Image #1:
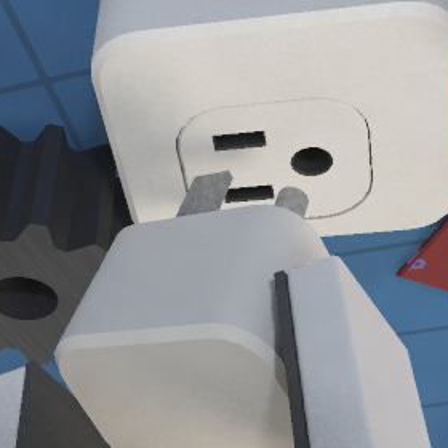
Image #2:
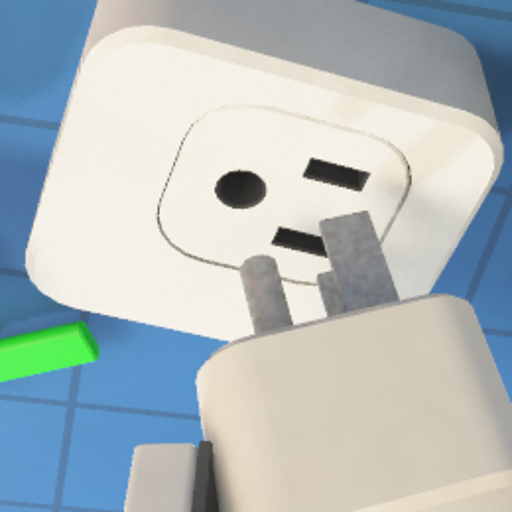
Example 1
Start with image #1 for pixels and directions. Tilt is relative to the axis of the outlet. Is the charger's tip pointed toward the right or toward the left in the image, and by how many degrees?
Toward the right, 18°
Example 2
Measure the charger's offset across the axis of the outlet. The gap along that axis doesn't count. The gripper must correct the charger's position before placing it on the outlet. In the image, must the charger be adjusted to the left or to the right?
To the right
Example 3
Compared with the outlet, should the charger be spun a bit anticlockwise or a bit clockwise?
clockwise
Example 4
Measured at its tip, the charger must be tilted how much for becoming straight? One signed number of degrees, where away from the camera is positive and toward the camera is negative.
-7°
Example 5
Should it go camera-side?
No.
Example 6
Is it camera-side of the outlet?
Yes.
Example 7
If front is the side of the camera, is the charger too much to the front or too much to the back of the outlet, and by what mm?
Too much to the front, 0.7 mm.
